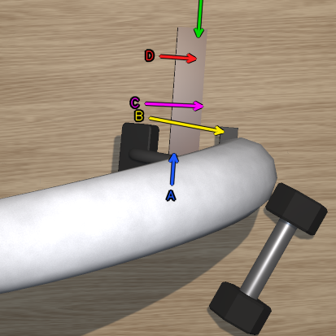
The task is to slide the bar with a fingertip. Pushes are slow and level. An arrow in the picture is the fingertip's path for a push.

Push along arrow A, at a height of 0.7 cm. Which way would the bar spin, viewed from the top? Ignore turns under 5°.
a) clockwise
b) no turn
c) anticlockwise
b
